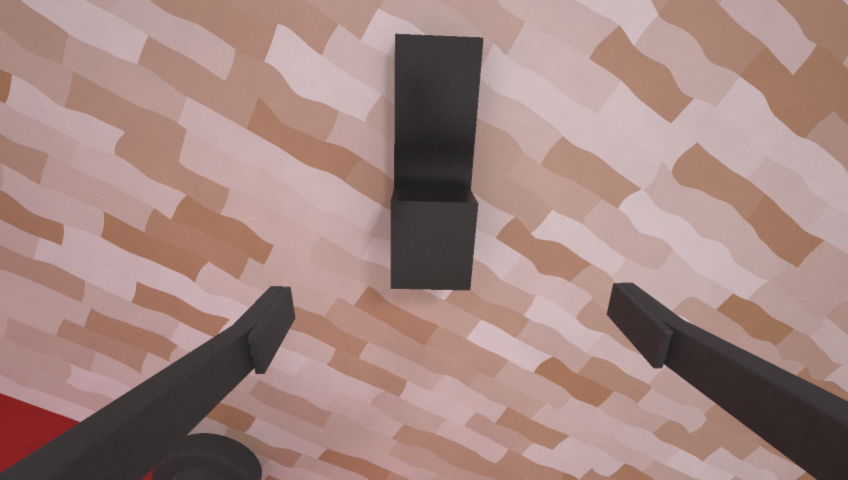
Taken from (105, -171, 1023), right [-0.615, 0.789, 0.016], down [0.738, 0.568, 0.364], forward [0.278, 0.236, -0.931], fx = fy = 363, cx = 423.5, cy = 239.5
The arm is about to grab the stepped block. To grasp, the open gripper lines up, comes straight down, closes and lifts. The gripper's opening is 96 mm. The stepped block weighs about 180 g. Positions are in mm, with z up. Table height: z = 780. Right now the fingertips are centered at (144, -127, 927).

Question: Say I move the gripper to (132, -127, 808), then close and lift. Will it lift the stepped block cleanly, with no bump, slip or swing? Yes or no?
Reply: No
